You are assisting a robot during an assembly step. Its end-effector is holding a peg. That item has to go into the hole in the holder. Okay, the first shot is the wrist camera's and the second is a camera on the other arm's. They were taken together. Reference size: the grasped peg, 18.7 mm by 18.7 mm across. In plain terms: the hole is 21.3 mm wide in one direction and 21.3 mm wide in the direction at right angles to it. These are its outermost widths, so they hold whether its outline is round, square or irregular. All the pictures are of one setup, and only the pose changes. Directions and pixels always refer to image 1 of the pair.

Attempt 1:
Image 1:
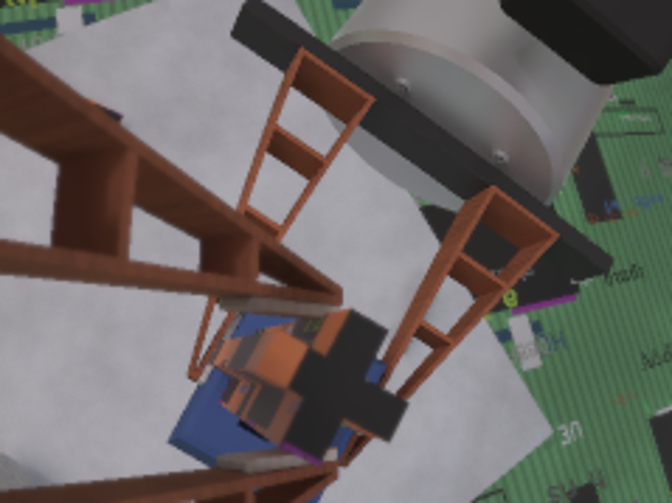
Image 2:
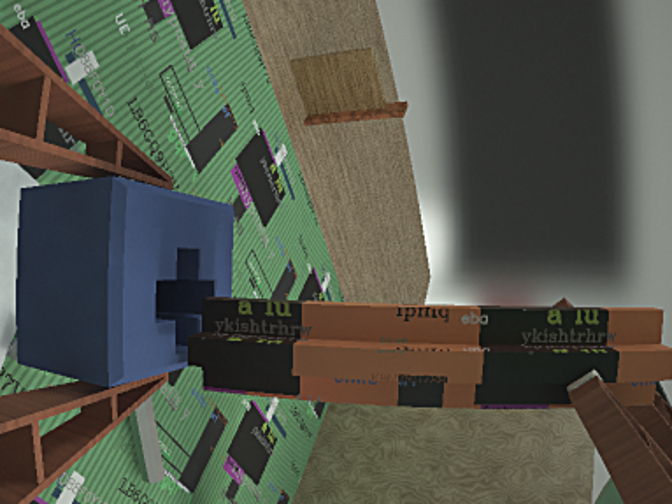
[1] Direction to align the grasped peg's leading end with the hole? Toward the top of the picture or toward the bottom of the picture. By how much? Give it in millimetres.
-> 4.0 mm down
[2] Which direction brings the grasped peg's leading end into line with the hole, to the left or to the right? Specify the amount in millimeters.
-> 7.5 mm right
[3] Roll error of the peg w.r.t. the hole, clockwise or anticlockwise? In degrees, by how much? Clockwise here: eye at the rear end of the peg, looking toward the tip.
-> 2° anticlockwise
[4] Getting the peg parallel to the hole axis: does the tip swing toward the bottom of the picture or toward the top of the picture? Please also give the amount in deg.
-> 9° down

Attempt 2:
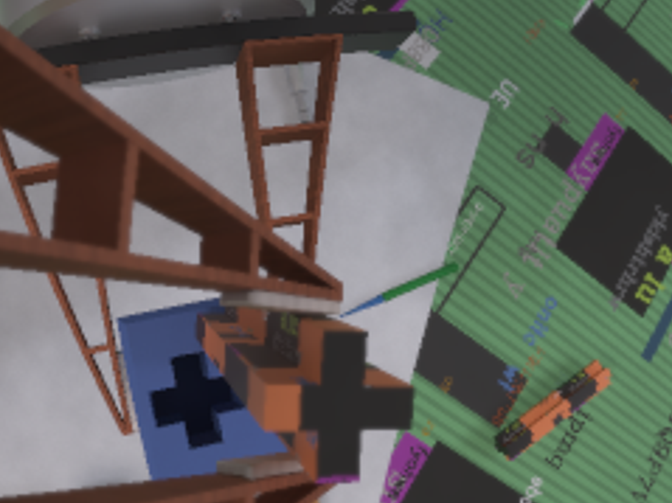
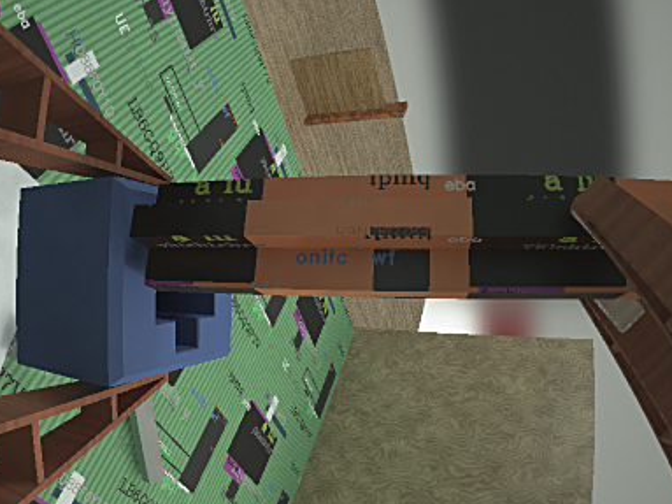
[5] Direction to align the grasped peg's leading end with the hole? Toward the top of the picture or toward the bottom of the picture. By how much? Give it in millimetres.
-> 16.7 mm down
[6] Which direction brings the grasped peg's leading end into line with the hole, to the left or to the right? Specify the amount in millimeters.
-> 8.9 mm left
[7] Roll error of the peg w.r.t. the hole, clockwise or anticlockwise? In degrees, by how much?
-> 13° clockwise
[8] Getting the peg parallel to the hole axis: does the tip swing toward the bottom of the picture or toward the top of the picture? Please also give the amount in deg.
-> 8° down

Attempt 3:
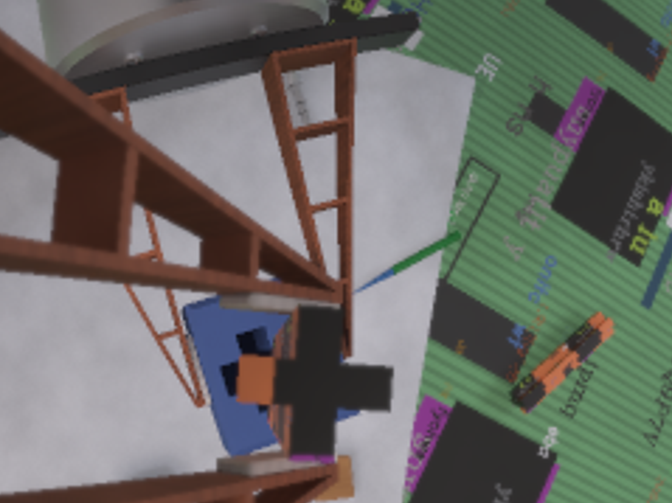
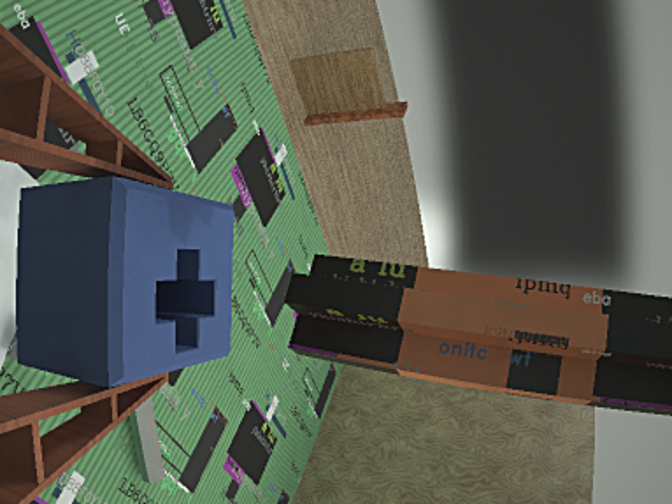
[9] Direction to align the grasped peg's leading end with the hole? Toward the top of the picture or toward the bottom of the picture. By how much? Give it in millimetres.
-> 2.1 mm up
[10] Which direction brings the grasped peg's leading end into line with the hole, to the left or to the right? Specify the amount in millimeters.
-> 1.0 mm left
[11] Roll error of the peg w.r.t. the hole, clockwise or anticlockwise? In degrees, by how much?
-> 22° clockwise
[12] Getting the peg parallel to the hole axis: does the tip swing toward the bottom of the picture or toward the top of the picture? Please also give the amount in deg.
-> 2° up
